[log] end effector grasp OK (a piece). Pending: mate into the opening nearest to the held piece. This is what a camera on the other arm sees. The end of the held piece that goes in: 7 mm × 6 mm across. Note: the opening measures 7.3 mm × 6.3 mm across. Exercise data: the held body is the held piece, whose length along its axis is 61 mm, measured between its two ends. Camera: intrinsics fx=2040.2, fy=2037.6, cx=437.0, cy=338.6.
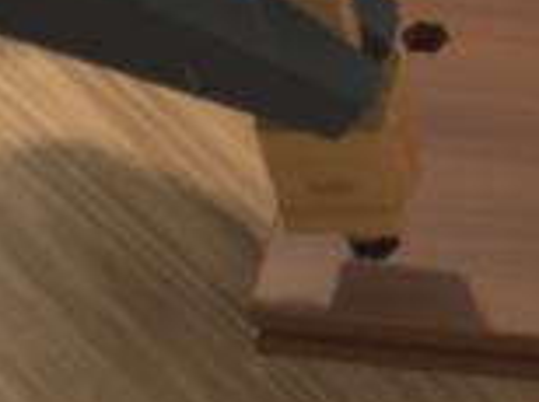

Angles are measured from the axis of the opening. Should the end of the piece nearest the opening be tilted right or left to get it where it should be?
left

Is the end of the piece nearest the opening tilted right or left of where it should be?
right

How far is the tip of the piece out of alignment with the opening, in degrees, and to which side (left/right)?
6 degrees, right

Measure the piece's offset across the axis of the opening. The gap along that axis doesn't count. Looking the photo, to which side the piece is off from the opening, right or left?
Left

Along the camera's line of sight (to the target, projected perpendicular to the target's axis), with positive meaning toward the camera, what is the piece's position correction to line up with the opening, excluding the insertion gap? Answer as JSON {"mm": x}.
{"mm": -3.7}
